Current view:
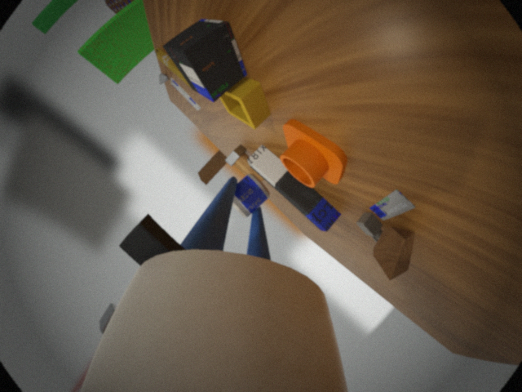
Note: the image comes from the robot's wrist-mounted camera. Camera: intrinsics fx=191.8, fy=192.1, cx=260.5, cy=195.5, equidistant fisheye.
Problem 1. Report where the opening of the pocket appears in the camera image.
[296, 171]
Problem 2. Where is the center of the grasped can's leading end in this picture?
[260, 183]
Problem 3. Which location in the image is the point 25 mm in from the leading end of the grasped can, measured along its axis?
[236, 205]
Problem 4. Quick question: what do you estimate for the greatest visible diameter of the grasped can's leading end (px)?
26 px
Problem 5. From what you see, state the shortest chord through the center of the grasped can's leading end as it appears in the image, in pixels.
4 px
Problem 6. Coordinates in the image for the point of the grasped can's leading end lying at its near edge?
[261, 181]
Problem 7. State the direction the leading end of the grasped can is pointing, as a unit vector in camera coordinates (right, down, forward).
[0.74, -0.66, 0.10]
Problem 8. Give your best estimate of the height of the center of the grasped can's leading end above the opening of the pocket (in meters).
0.023 m
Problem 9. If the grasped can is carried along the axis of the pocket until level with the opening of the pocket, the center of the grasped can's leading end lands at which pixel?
[280, 162]
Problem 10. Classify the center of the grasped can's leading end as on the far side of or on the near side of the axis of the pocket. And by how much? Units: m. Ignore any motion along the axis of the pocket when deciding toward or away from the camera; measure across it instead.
Can't tell exactly from this view: somewhere between 0.006 m to the far side and 0.018 m to the far side. I'd look again from closer, or from another side.
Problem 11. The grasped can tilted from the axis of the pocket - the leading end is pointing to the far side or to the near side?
Far side
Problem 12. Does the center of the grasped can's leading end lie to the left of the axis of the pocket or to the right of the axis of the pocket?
Left
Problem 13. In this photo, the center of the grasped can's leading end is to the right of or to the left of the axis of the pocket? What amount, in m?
Left, 0.014 m
